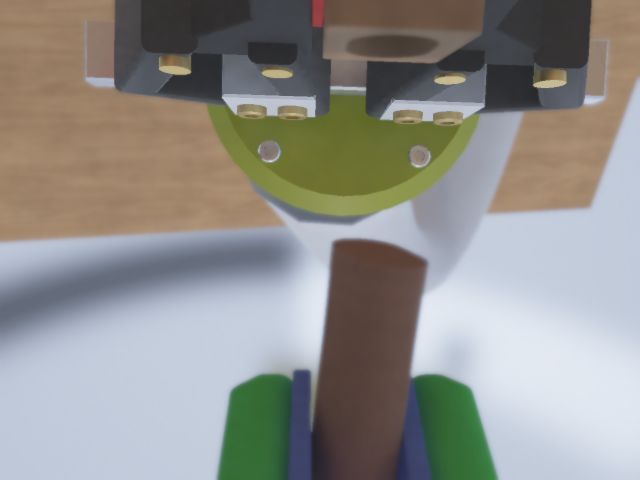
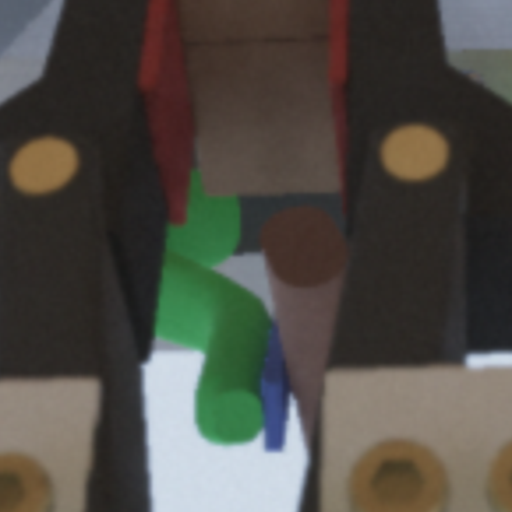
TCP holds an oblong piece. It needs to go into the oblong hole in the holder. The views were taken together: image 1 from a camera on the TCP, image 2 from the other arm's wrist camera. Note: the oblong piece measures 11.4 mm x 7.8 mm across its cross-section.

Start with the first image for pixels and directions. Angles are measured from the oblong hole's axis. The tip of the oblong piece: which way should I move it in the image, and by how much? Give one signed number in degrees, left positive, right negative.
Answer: 4°

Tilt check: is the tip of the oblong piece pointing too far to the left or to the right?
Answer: right

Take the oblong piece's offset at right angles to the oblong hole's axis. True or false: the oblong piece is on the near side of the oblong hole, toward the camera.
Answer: True

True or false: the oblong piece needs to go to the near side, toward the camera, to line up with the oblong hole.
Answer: False
